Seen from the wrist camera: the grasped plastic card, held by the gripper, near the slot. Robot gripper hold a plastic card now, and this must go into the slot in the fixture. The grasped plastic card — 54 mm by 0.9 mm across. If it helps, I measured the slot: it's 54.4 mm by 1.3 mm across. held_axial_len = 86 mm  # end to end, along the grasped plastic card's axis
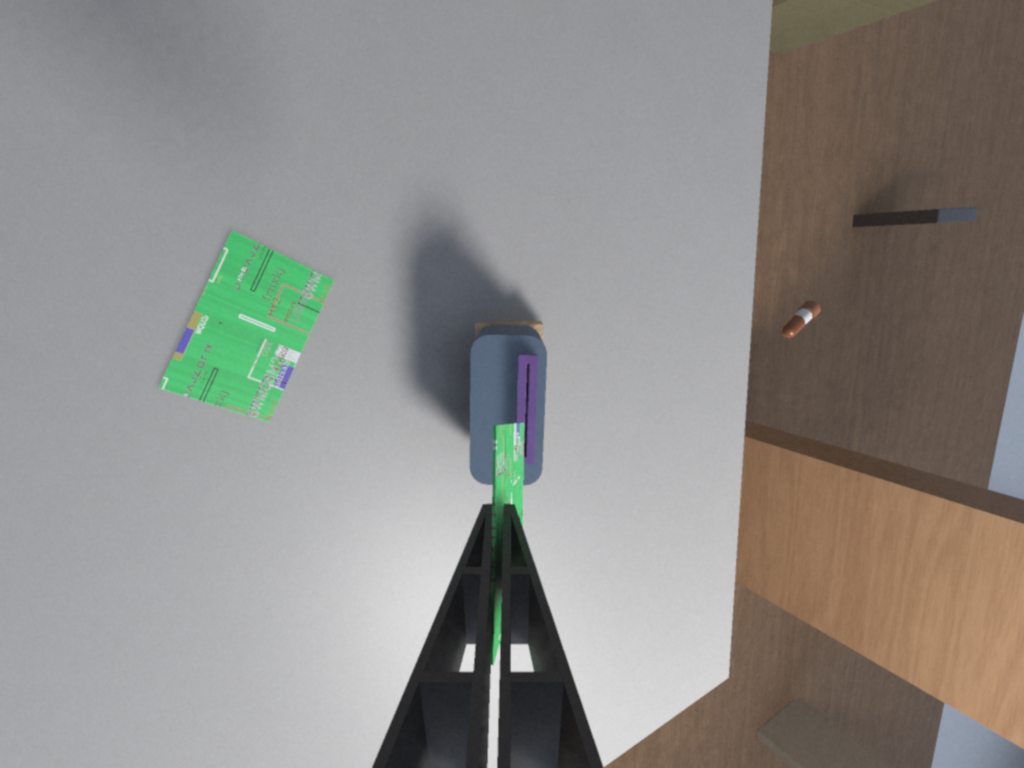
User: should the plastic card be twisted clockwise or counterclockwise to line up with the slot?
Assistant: clockwise
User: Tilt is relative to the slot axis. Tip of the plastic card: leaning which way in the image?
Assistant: Right
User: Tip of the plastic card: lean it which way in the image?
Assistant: Left
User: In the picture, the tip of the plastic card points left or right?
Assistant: right
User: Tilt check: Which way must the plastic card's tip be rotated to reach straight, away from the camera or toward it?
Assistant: The tip must be rotated 17° toward the camera.
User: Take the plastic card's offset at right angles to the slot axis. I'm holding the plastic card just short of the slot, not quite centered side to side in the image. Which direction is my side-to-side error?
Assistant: Leftward.
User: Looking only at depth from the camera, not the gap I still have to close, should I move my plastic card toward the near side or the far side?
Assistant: Toward the near side.
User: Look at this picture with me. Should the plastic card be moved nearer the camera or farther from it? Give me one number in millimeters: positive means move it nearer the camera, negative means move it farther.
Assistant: +6.7 mm
